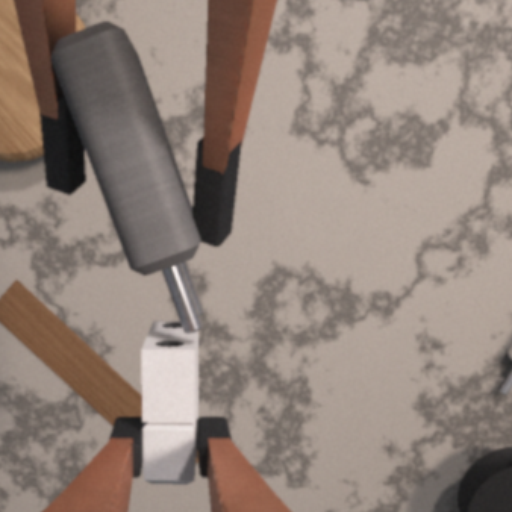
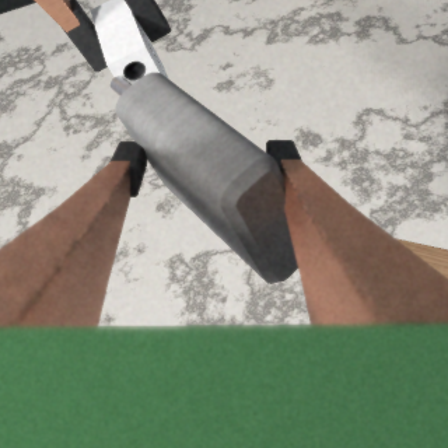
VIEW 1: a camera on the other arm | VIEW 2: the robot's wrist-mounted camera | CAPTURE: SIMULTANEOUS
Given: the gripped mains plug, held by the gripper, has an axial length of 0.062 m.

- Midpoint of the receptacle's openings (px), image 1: (172, 334)
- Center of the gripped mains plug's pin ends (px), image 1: (195, 323)
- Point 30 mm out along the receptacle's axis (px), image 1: (171, 200)
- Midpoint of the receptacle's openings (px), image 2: (148, 94)
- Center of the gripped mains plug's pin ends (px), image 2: (131, 105)
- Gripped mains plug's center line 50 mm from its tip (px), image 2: (241, 200)
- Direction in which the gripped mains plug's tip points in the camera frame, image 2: [-0.58, -0.43, 0.70]
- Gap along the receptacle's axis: 2.9 mm
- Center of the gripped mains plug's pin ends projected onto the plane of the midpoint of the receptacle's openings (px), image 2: (129, 99)
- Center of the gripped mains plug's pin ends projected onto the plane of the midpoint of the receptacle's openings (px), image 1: (195, 335)
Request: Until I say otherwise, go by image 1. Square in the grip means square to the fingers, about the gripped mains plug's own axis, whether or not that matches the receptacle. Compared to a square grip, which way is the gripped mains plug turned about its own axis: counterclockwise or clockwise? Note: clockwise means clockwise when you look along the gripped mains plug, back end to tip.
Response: Counterclockwise
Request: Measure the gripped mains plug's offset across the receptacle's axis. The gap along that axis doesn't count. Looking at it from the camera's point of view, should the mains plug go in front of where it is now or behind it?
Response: behind
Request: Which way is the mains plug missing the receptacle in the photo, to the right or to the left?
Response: It's missing it to the right.
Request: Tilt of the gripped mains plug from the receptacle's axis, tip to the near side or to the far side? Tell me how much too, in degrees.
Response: Near side, 3°
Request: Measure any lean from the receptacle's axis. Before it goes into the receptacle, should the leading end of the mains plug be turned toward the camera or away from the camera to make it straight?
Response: away
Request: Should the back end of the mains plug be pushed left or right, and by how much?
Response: Right, 20°
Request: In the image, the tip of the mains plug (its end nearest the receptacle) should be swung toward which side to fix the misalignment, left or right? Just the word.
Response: left
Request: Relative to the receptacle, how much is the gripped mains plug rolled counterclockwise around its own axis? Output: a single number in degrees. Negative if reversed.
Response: 1
